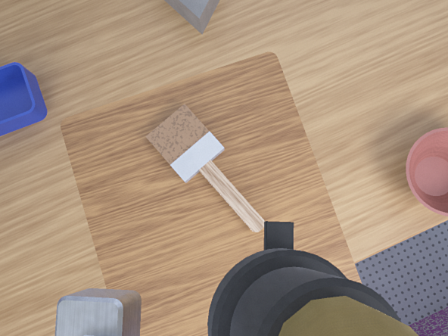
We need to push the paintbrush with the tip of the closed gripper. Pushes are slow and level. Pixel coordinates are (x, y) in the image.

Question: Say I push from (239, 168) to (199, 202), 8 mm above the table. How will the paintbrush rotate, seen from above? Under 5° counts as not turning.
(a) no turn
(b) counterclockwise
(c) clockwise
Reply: c
